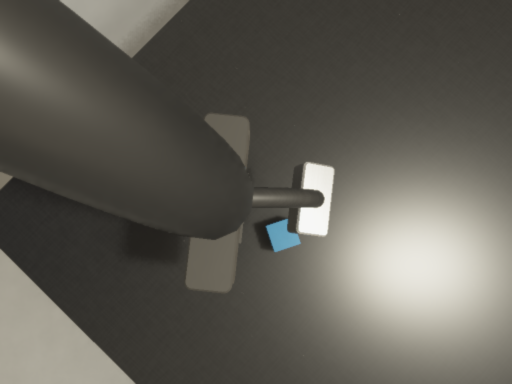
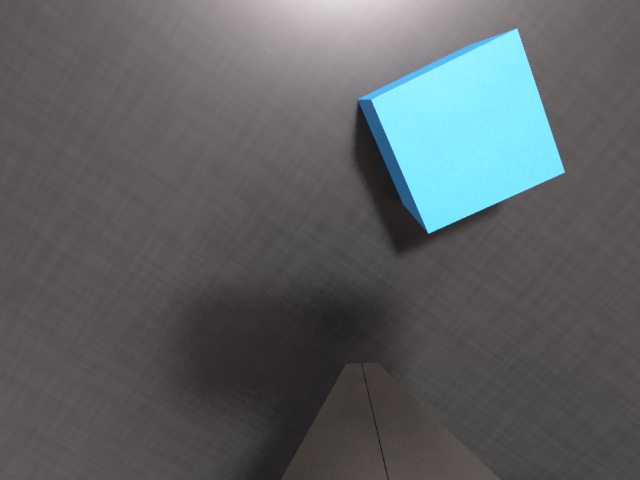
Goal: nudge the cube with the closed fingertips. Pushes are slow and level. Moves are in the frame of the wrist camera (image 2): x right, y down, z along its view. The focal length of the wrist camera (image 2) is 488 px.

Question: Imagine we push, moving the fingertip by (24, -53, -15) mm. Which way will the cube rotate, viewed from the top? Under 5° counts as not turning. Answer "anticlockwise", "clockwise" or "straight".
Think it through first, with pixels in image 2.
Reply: The push goes from (361, 373) to (479, 143).
In image 2, it goes mostly up.
The center of mass is at (449, 131).
The push's line passes right of the center of mass.
Pushing up, right of the center of mass, turns it counterclockwise.
Answer: anticlockwise
